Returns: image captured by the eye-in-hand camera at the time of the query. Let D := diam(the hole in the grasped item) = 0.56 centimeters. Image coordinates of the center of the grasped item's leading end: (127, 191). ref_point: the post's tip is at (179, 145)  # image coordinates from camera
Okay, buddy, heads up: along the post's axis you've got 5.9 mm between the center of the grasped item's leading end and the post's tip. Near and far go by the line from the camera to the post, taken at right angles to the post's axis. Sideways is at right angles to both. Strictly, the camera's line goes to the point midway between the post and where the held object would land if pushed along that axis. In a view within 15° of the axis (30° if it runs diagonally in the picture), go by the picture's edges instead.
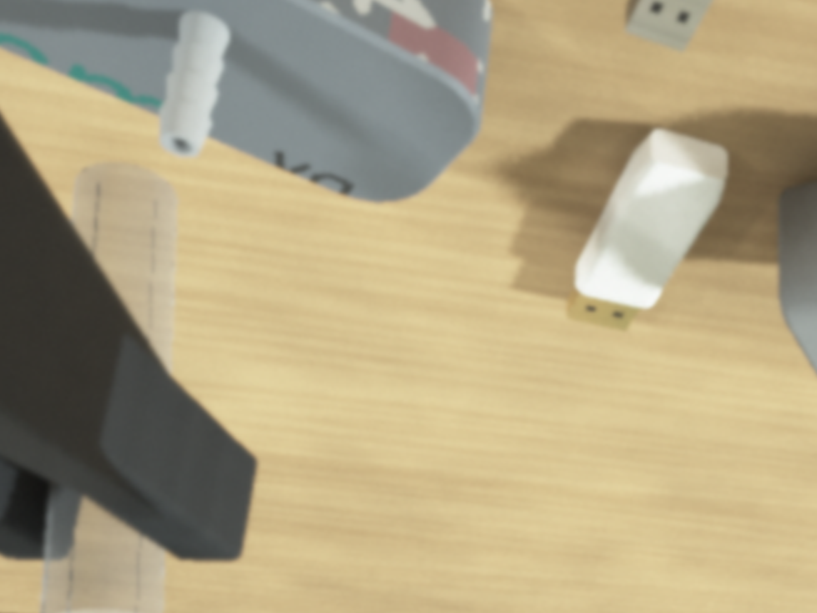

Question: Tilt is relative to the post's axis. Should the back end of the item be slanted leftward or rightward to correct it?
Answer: It should be slanted leftward.
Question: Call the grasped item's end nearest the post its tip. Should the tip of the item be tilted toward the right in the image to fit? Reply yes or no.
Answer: yes
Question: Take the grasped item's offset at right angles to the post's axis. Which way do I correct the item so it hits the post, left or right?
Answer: right
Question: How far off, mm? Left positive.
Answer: 3.9 mm
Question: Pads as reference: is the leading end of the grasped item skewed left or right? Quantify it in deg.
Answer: left, 9.8 degrees
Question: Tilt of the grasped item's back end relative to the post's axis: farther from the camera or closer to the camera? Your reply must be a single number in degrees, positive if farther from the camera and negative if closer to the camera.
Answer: -7.5
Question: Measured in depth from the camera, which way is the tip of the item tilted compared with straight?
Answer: Away from the camera
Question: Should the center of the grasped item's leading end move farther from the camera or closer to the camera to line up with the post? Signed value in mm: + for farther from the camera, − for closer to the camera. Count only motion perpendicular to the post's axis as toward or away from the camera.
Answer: -2.8
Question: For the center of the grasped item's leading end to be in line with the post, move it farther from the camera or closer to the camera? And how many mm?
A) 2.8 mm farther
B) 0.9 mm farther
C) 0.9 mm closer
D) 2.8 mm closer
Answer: D
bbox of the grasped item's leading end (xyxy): [75, 159, 177, 220]
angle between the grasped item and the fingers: 87.5 degrees
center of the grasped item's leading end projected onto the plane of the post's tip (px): (137, 146)
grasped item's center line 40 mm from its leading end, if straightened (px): (46, 534)
